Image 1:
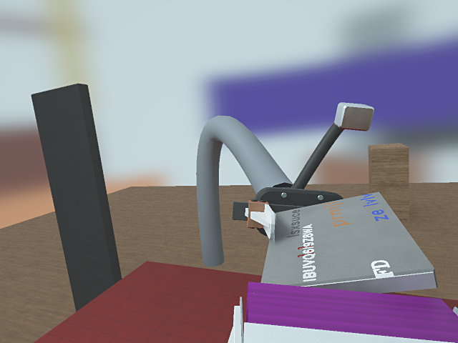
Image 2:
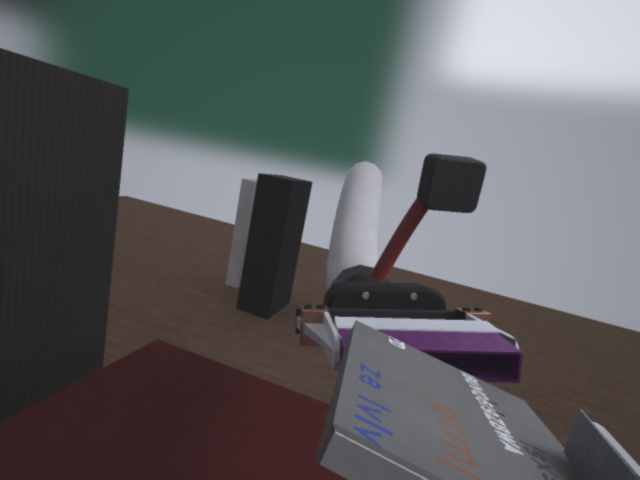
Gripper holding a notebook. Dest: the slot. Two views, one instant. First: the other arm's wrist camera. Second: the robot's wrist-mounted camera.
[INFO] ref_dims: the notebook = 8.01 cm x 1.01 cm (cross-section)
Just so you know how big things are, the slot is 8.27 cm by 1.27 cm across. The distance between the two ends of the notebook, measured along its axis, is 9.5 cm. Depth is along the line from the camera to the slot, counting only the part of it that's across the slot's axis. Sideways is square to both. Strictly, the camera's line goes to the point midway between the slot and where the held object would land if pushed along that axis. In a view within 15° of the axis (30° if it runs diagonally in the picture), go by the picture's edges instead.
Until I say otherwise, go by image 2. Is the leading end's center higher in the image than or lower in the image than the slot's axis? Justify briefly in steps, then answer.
Leading end at [432, 367], slot at [432, 365]
Gap along the axis ≈ 7.4 mm
Pushed straight in, it lands at [427, 360]
Its miss has a component of 4.8 px toward the top of the picture
Scale that way ≈ 2.03 px/mm
Offset = 4.8 / 2.03 = 2.4 mm
So: Higher

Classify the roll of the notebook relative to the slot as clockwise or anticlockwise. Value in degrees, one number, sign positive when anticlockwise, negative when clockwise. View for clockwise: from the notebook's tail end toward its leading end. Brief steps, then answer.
Across its leading end, its midline runs from [428, 375] to [436, 359]
Matched to the slot, that would run from [431, 376] to [432, 359]
So it's rolled about 22° clockwise
So: -22

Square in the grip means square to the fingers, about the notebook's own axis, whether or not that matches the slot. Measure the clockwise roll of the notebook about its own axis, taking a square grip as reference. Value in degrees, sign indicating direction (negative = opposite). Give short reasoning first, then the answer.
Across its leading end, its midline runs from [428, 375] to [436, 359]
Square in the fingers, that would run from [431, 376] to [432, 359]
So it's rolled about 22° clockwise
So: 22

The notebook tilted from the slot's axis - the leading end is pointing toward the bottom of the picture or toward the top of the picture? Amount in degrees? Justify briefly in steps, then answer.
Leading end at [432, 367]
50 mm back along its center line: [454, 425]
If it were straight, that would be at [481, 437]
The difference has a component of 10.9 px toward the top of the picture
At about 2.91 px/mm, that's 10.9 / 2.91 = 3.7 mm
Its tail end leans asin(3.7 / 50) = 4° that way, so its leading end points toward the bottom of the picture
So: Down, 4°
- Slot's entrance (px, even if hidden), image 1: [340, 304]
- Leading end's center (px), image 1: [341, 289]
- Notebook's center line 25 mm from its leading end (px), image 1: [335, 259]
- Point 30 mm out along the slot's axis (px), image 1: [322, 266]
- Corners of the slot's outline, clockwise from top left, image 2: [345, 350], [519, 354], [517, 380], [344, 376]
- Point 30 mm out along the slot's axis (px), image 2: [456, 399]
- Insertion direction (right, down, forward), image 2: [-0.02, -0.12, 0.99]
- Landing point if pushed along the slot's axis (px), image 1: [346, 300]

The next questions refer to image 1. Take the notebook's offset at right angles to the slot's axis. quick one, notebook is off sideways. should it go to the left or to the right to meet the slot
to the left
